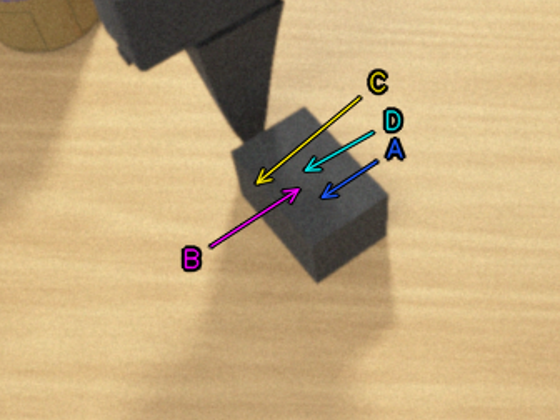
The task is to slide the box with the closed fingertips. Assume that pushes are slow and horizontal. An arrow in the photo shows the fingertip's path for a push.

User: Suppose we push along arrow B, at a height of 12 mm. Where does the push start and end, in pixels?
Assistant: From (211, 246) to (298, 189)

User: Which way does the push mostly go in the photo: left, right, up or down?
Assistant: right

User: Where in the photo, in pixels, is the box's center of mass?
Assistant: (310, 194)

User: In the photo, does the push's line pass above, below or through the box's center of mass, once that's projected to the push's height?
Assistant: Above it

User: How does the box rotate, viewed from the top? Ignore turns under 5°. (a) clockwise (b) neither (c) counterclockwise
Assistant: a
